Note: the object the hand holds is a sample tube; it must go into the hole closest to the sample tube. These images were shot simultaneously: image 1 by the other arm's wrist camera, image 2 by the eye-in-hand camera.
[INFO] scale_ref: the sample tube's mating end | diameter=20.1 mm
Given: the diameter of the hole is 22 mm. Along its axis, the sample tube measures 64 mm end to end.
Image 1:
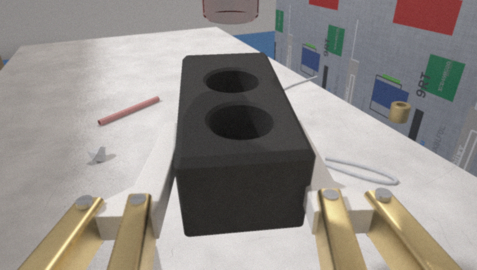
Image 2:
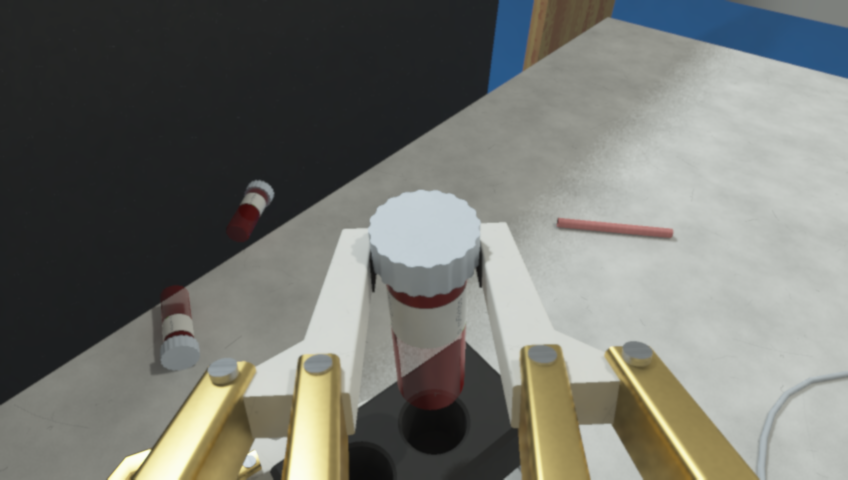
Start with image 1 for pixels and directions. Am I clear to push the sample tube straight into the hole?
Yes. It's lined up and straight, so push it straight in.
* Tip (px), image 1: [230, 17]
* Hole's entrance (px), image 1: [232, 79]
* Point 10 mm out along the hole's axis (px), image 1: [232, 55]
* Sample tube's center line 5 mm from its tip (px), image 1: [230, 2]
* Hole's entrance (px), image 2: [434, 421]
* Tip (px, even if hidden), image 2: [430, 381]
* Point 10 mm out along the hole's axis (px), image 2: [433, 406]
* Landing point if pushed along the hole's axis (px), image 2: [432, 421]
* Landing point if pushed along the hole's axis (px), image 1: [231, 79]

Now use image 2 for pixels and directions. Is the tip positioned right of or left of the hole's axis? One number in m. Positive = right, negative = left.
-0.0005
